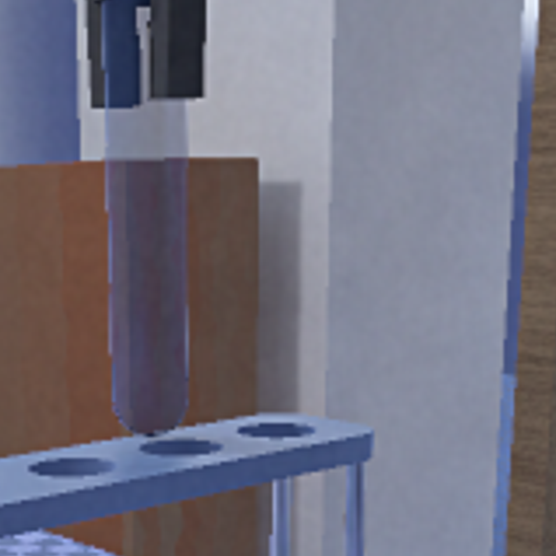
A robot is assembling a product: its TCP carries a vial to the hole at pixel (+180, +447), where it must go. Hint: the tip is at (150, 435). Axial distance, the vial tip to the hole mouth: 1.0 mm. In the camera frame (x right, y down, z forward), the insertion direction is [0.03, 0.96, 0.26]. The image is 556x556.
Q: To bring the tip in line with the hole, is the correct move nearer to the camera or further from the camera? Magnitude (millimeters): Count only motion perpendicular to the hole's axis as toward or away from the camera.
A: Unclear from this view: somewhere between 21.0 mm nearer and 4.0 mm nearer. I'd look again from closer, or from another side.
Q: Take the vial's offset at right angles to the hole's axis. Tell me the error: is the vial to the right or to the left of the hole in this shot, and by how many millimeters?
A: To the left, 7.0 millimeters
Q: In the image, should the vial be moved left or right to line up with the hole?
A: Right
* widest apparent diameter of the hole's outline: 84 px
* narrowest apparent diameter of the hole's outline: 17 px
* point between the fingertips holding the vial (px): (145, 103)
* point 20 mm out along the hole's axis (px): (180, 361)
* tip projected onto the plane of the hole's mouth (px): (151, 439)
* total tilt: 0°
